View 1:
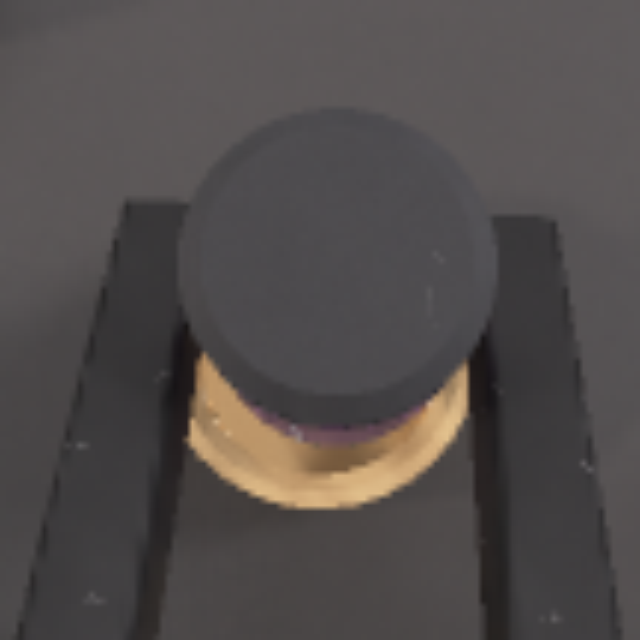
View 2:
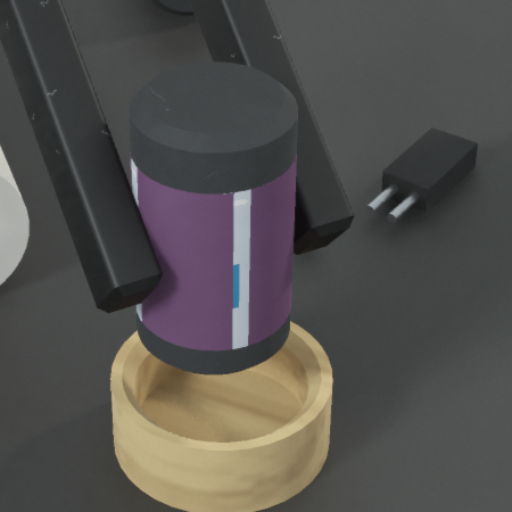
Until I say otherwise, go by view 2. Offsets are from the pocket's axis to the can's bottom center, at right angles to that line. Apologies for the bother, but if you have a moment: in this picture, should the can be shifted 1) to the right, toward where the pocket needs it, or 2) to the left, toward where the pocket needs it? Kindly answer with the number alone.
1
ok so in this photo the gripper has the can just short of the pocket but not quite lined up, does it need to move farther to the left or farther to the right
farther to the right
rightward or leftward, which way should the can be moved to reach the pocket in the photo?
rightward
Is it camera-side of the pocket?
Yes.
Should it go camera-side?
No.
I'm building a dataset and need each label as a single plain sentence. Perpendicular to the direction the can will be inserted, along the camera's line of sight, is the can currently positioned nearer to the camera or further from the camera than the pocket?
It is positioned nearer to the camera.
